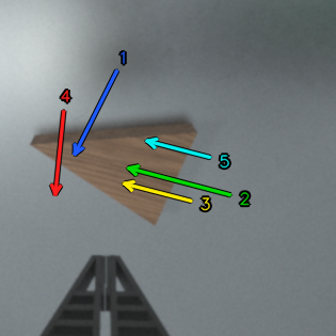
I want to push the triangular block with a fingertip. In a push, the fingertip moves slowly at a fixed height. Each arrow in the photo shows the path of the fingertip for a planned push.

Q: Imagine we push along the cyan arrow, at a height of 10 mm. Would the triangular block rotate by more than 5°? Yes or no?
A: Yes
